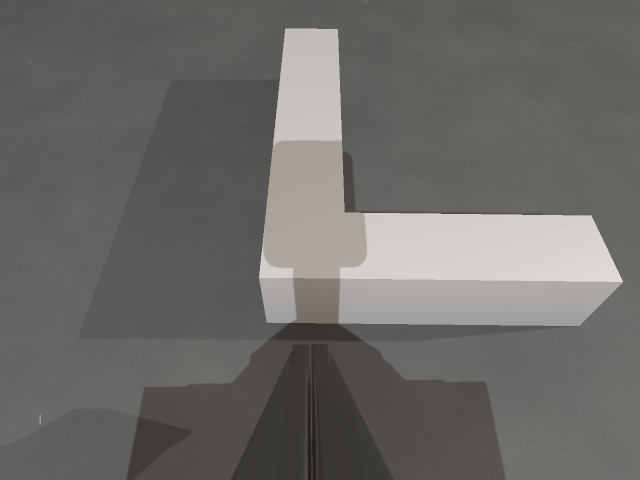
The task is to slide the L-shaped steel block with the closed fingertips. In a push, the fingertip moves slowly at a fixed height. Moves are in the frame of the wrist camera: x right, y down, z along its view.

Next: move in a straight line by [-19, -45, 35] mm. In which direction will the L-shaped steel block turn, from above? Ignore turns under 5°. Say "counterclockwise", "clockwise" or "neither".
clockwise
